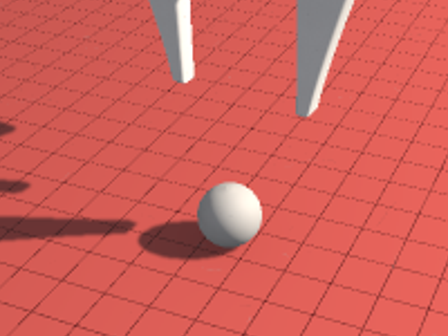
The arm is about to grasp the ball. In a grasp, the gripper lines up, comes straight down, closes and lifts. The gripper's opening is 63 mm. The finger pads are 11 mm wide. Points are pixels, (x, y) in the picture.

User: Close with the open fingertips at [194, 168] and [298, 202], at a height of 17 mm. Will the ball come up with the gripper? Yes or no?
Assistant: No
